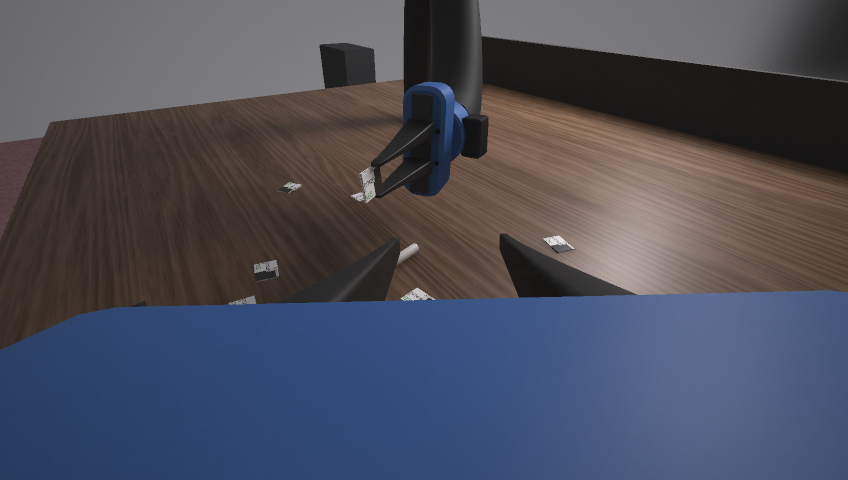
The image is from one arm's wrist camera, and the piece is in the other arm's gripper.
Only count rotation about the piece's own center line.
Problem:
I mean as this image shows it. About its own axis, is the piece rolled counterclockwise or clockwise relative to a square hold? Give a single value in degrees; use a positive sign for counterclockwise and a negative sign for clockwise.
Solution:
8
